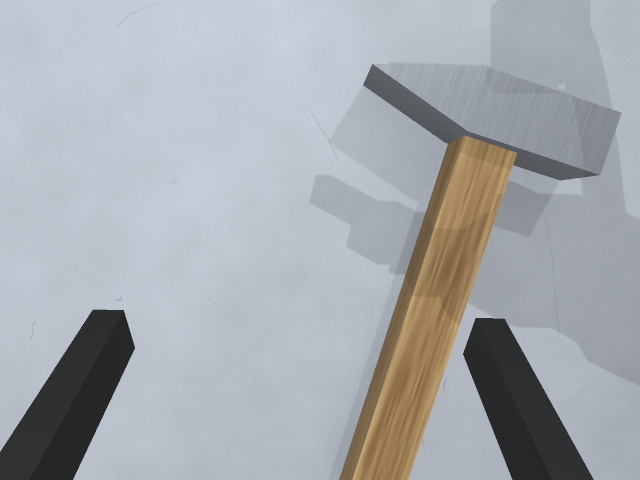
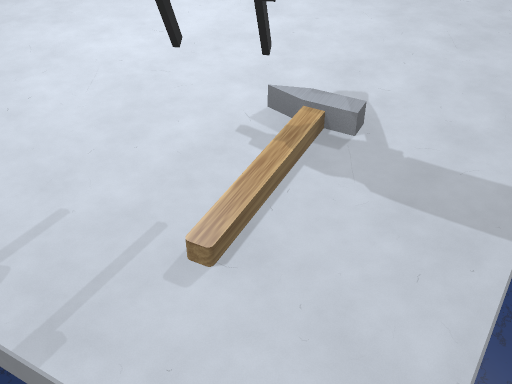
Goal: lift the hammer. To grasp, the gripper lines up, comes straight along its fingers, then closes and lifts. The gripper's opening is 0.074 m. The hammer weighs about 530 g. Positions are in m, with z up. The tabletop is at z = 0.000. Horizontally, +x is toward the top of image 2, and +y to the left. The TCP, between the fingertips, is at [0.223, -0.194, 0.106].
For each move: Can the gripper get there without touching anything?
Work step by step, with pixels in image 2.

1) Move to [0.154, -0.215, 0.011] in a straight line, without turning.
Path of the gripper's tip: [221, 46] to [246, 180]
Height above the table: 0.106 m to 0.011 m
Nothing is in the way.
Answer: Yes.
